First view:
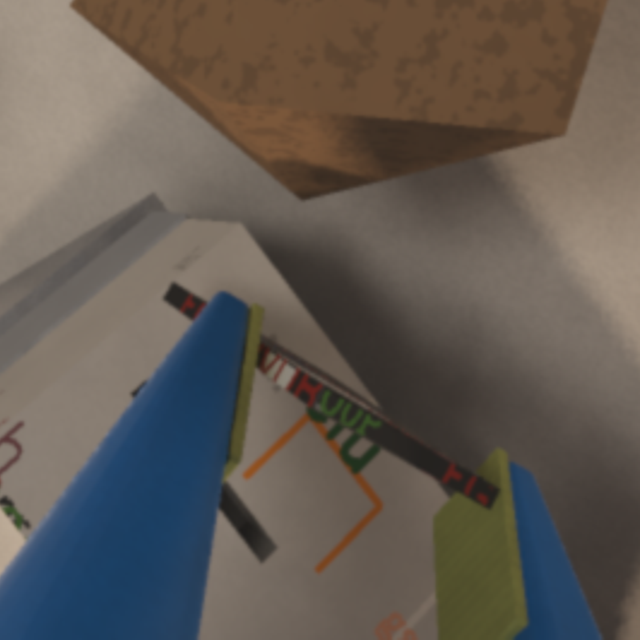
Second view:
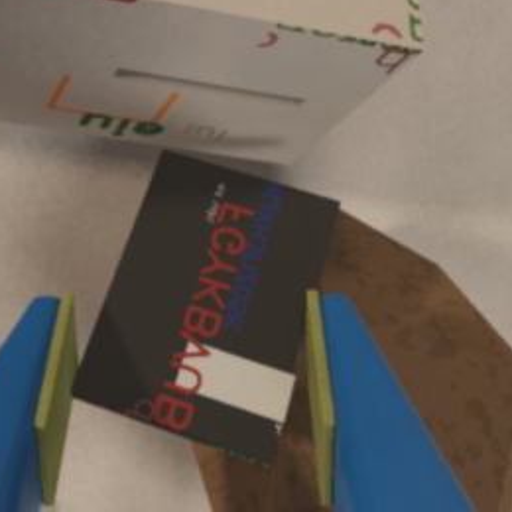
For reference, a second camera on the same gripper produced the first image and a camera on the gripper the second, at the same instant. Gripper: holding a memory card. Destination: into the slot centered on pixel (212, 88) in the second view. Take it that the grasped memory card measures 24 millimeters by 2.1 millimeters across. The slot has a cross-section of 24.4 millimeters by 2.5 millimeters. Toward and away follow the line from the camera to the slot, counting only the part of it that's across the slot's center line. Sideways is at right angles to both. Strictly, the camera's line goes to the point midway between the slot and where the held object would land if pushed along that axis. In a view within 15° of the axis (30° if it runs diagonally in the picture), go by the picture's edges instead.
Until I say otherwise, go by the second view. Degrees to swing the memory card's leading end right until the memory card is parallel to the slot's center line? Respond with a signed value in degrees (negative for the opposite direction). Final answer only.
-17

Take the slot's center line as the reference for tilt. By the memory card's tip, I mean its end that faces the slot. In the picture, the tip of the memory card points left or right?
right

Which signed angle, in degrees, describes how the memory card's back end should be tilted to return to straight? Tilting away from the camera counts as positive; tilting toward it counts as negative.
+5°

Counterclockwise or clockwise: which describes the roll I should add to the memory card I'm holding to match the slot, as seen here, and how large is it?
Clockwise, 21°.

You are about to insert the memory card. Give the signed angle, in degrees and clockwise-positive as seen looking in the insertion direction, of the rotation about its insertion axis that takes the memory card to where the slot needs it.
+21°

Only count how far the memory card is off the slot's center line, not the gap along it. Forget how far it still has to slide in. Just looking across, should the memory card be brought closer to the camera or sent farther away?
closer

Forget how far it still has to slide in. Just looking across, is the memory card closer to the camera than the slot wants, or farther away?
farther away

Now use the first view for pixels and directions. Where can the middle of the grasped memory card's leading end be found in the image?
(248,337)

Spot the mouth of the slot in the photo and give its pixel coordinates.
(204,471)

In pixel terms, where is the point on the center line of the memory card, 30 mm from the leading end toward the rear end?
(399,443)

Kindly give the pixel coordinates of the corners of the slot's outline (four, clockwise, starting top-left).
(130,393), (147,378), (278,547), (261,564)

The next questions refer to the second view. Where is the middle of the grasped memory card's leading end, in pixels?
(250,177)

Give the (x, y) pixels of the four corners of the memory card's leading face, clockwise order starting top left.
(162,148), (341,200), (339,207), (163,155)

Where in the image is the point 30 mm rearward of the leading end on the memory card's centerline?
(174,412)

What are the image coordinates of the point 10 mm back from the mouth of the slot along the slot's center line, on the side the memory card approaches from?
(211,167)

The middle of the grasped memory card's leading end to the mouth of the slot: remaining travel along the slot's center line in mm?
5.9 mm

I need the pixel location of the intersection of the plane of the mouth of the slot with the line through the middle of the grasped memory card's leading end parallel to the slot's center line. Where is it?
(249,134)

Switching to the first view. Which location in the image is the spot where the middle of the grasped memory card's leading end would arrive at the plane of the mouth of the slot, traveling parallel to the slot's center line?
(234,332)

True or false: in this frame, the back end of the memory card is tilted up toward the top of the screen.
False

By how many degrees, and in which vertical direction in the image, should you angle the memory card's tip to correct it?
4° down
